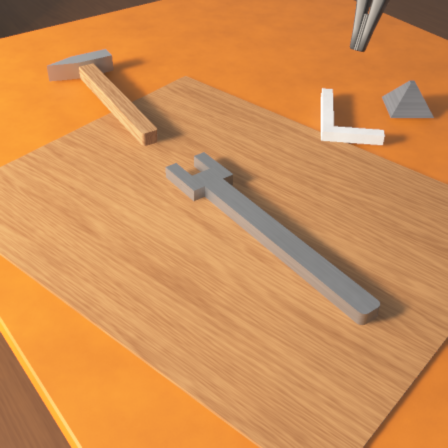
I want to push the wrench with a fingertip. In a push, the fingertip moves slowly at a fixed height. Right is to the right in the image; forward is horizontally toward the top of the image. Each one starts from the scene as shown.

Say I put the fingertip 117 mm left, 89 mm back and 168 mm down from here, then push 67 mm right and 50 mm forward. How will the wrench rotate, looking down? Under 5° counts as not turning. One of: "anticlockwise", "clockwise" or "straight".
anticlockwise

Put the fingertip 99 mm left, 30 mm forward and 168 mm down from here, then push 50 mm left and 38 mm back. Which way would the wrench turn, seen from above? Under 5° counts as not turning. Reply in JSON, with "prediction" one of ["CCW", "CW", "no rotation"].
{"prediction": "CCW"}

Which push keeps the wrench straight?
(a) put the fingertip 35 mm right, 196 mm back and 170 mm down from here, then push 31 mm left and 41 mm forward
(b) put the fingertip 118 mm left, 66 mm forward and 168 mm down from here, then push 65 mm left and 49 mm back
(a)

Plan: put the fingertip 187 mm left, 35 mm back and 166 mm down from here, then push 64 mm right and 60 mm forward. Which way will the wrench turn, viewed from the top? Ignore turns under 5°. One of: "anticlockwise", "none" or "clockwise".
clockwise

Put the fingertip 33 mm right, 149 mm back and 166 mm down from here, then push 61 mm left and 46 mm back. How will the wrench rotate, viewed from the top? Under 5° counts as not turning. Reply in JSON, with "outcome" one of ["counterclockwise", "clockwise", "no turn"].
{"outcome": "clockwise"}

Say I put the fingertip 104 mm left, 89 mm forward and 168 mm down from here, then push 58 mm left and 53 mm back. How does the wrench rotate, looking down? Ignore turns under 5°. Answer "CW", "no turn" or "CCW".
CCW

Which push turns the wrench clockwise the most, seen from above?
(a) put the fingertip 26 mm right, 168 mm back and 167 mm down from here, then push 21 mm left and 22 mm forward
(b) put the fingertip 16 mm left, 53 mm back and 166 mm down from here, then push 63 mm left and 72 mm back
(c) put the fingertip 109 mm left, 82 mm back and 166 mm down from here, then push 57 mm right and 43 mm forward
(b)

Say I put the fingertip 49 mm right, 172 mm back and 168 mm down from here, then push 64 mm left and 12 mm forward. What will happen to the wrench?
It slides, and turns clockwise by about 10° (seen from above).

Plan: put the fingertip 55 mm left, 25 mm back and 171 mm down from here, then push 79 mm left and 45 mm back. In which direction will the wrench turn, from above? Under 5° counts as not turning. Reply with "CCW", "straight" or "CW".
CCW
